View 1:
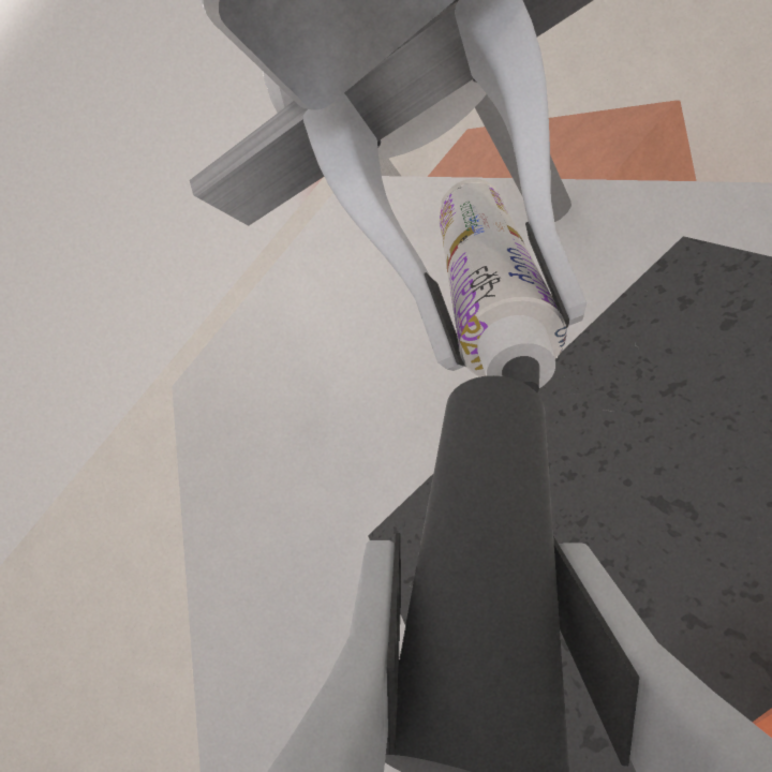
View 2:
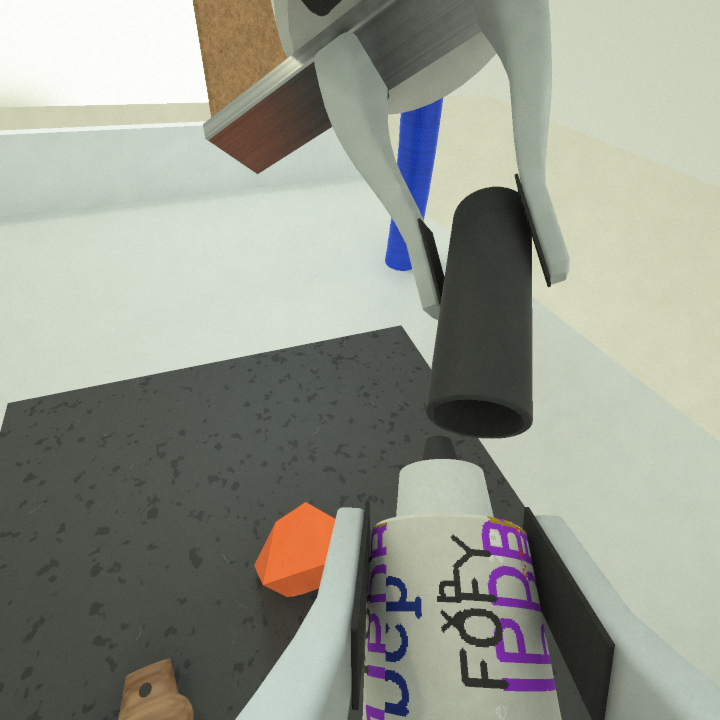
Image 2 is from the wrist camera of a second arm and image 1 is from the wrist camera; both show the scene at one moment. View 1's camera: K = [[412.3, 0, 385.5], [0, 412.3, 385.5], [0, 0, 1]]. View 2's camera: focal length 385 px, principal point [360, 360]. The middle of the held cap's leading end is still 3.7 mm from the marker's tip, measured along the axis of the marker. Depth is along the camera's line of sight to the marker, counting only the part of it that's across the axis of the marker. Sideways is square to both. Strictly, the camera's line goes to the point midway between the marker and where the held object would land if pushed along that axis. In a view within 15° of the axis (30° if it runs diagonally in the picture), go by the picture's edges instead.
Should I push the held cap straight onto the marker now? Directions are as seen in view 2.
Not yet. Tilt the held cap's back end 10.6 deg left and 3.5 deg farther from the camera, pivoting on its leading end. Move the held cap 0.68 cm left. Then slide it straight on.
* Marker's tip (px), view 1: [526, 390]
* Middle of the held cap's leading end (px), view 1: [493, 411]
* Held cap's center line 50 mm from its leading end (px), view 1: [473, 754]
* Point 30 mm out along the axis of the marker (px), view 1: [573, 537]
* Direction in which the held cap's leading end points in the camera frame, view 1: [0.23, -0.65, 0.72]
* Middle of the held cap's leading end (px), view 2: [476, 419]
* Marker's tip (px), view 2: [438, 441]
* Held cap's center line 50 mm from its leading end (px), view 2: [490, 226]
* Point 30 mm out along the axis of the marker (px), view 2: [429, 313]
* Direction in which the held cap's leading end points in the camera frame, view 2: [-0.21, 0.85, -0.49]
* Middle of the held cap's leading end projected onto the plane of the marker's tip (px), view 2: [479, 439]
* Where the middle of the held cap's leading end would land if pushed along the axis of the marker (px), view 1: [491, 398]

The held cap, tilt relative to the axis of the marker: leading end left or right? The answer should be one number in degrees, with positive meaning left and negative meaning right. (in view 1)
-10.4

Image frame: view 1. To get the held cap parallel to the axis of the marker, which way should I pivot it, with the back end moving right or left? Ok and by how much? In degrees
Right, 10.4 deg
